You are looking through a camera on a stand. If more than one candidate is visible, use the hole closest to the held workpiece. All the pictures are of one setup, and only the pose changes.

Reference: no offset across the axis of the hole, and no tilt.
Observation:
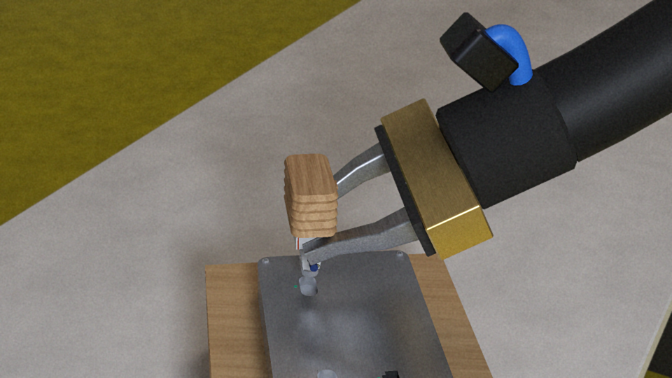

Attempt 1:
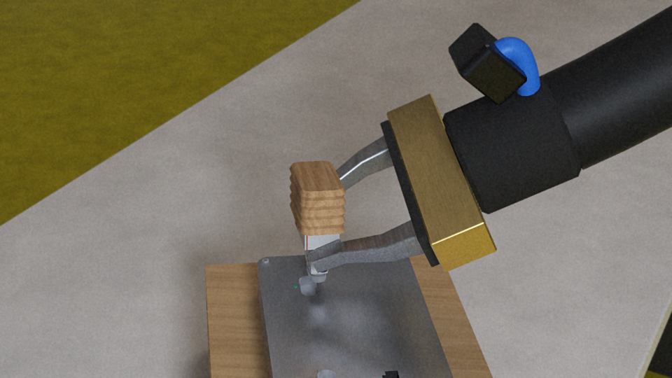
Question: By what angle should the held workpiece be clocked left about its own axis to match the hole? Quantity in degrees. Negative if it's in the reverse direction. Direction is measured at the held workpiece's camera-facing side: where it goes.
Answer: 2
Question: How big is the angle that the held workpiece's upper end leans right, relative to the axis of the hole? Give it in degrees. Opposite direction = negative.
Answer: -1
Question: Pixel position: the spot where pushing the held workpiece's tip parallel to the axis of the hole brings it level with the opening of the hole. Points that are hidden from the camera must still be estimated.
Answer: (316, 285)
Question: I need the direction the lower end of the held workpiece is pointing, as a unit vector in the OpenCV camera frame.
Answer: [-0.01, 0.93, 0.36]
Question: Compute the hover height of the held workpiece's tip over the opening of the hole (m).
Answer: 0.0079

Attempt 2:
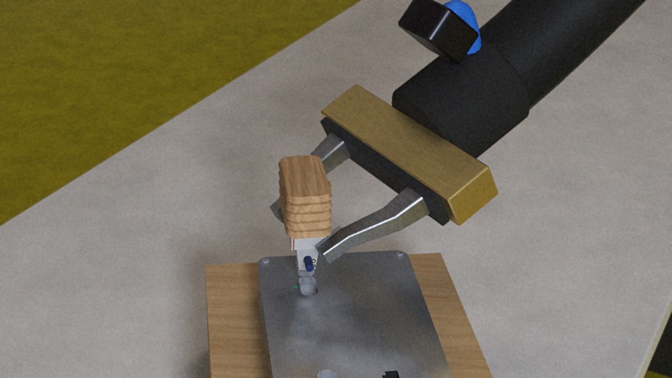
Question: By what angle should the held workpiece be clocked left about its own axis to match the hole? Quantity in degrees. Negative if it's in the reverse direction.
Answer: 0
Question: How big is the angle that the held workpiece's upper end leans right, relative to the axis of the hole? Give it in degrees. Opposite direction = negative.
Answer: -1
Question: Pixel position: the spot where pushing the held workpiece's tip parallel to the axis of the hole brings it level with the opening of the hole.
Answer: (304, 279)
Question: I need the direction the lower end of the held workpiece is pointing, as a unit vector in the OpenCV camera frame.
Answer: [-0.01, 0.87, 0.49]
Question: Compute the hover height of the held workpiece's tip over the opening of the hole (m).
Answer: 0.0084

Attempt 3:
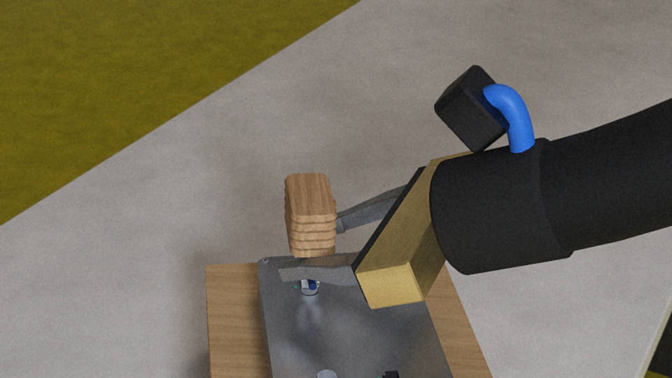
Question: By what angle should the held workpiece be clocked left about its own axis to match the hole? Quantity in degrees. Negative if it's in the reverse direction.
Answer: -1
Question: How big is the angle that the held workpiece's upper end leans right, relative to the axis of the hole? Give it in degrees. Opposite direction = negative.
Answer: 0
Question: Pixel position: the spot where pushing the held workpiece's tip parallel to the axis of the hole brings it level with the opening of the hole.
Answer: (308, 285)
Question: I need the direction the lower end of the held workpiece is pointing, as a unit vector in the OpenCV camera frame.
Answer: [-0.03, 0.87, 0.49]
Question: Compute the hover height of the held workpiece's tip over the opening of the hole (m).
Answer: 0.0002

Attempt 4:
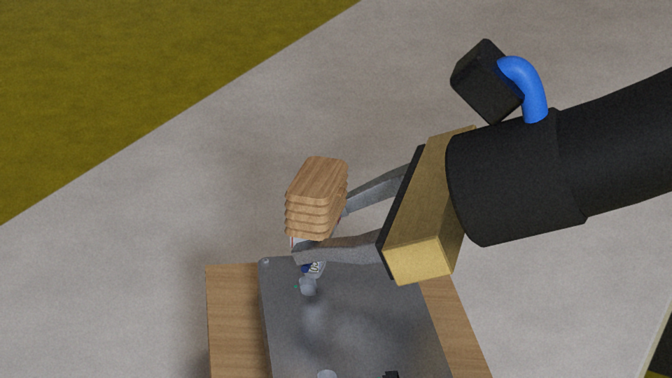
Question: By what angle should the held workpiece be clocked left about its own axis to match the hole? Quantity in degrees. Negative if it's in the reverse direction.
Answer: -23
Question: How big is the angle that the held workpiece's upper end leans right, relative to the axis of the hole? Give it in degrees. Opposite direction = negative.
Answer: 0
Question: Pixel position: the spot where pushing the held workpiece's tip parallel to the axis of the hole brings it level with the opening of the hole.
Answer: (314, 284)
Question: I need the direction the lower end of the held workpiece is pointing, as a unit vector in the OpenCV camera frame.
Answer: [-0.03, 0.87, 0.49]
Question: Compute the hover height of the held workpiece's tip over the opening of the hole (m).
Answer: 0.0106

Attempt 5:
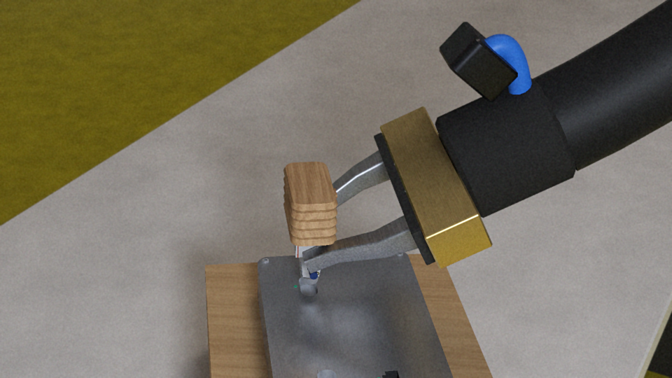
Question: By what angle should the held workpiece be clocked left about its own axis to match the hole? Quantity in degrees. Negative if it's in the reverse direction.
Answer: 0
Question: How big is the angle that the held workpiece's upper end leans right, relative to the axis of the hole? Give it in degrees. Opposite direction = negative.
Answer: 0
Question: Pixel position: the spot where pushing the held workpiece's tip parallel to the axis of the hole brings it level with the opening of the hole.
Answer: (308, 285)
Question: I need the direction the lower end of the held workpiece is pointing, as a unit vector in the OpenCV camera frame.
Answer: [-0.02, 0.87, 0.49]
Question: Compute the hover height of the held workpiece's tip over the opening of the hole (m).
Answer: 0.0080

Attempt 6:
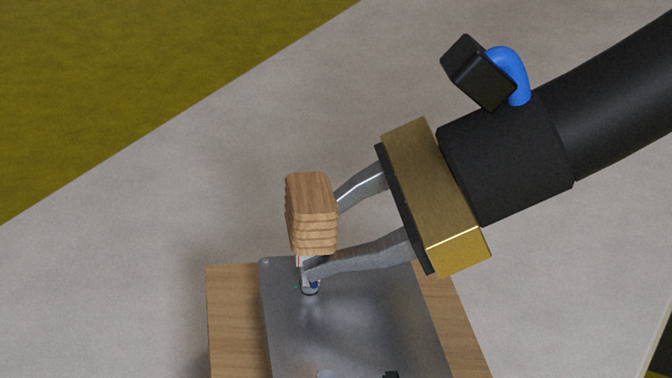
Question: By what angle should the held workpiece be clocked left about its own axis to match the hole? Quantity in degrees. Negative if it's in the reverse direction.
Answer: 0
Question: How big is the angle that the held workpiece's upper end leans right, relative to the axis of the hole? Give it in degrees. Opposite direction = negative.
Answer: 0
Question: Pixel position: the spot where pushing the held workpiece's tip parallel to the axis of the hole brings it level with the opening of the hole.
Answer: (308, 285)
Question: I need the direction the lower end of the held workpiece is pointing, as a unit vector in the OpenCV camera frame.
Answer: [-0.04, 0.87, 0.49]
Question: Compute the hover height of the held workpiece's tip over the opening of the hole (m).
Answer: 0.0011

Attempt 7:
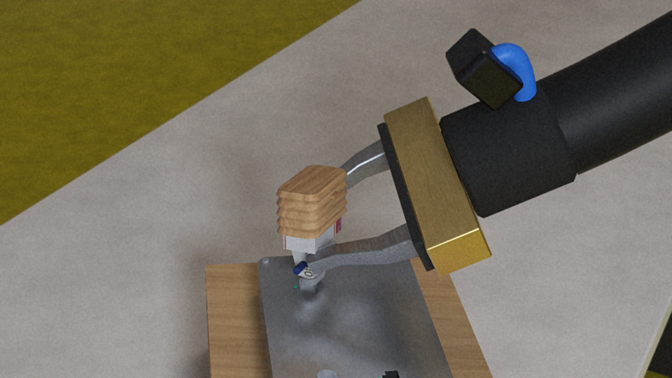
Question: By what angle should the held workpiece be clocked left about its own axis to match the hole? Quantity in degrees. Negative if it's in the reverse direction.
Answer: -31
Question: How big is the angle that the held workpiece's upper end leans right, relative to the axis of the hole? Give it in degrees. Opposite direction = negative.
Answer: -1
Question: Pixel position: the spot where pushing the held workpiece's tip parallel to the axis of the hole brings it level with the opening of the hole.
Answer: (313, 285)
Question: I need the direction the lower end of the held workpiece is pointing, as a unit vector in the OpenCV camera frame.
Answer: [0.00, 0.94, 0.35]
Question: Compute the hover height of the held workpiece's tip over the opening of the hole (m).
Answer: 0.0048
